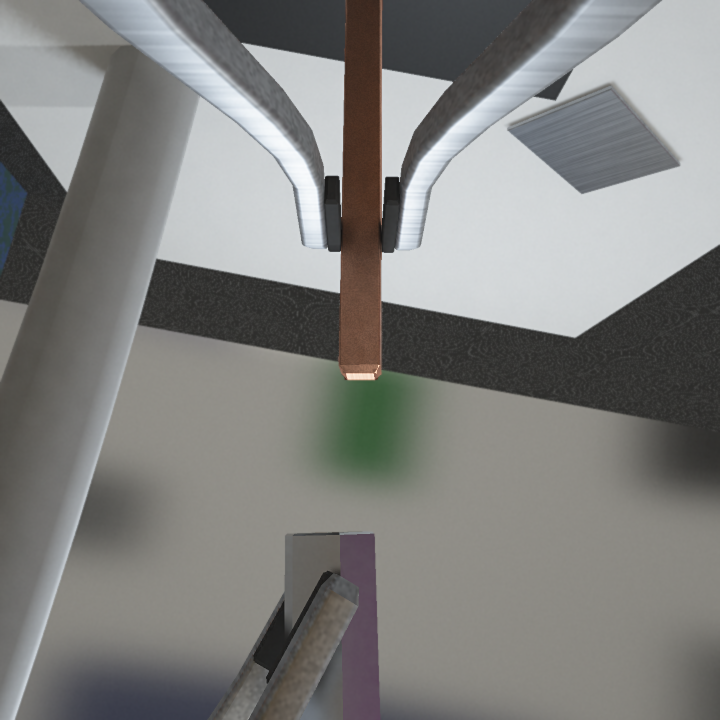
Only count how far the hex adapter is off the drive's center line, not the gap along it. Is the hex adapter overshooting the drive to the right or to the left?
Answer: left
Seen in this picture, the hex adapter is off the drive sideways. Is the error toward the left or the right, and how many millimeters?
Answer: Toward the left, 4.3 mm
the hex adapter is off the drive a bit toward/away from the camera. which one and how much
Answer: toward, 2.1 mm
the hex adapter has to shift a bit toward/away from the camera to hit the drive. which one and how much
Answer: away, 2.1 mm
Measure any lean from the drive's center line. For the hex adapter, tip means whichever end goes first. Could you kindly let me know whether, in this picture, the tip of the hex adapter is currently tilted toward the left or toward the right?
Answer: The tip is tilted toward the left.
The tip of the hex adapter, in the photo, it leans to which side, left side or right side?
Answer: left
